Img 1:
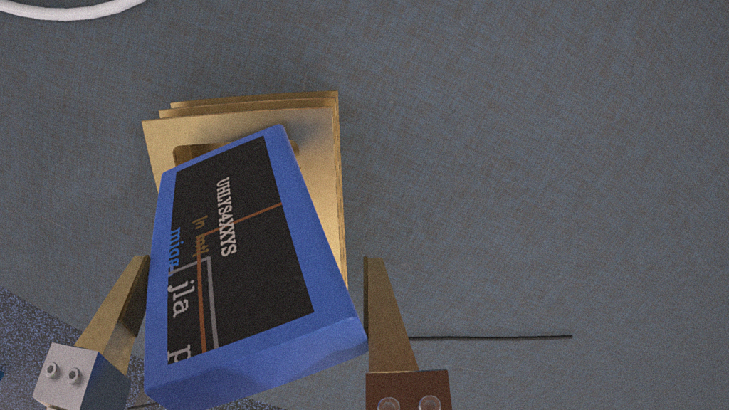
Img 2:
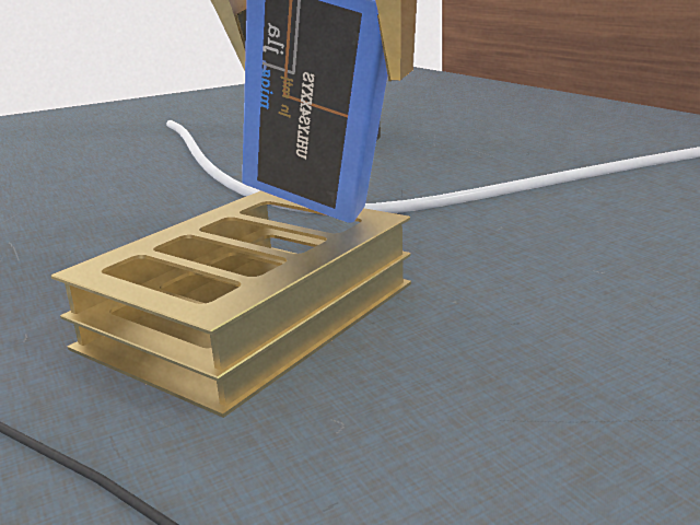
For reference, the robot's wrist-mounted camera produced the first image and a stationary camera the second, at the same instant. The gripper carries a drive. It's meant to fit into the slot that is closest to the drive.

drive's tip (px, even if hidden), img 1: [226, 164]
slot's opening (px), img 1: [234, 164]
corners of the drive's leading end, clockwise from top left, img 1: [160, 173], [281, 123], [293, 155], [178, 202]
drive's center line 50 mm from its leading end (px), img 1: [235, 247]
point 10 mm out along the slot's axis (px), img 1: [227, 174]
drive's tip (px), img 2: [303, 194]
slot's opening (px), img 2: [298, 216]
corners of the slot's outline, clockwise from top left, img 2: [235, 212], [265, 200], [365, 219], [337, 234]
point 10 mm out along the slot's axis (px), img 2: [297, 194]
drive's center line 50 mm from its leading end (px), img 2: [313, 91]
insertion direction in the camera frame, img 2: [0.05, 0.92, 0.39]
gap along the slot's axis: 9 mm
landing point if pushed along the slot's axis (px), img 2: [304, 213]
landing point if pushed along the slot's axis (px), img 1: [233, 155]

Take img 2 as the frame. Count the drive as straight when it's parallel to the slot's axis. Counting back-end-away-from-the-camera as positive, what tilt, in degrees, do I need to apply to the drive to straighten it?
20 degrees

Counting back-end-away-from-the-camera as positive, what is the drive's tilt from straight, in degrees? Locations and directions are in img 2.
-20 degrees

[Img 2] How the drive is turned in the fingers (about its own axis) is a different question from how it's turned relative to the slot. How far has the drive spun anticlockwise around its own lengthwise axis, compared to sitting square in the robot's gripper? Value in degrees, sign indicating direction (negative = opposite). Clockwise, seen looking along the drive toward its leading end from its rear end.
+11

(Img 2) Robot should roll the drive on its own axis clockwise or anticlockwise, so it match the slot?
clockwise

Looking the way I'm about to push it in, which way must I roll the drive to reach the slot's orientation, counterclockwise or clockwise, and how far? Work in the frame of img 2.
Clockwise, 13°.

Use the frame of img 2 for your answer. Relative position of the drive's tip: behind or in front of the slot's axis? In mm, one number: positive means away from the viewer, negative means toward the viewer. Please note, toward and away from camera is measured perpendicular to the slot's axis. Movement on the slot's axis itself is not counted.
+3

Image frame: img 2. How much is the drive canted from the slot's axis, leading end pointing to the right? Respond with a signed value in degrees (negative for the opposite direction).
-8

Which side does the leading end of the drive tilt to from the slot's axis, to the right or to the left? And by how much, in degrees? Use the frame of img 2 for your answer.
left, 8°

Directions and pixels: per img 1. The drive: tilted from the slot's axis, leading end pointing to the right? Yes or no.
no

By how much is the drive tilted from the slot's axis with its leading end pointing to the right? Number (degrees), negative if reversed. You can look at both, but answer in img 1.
-19
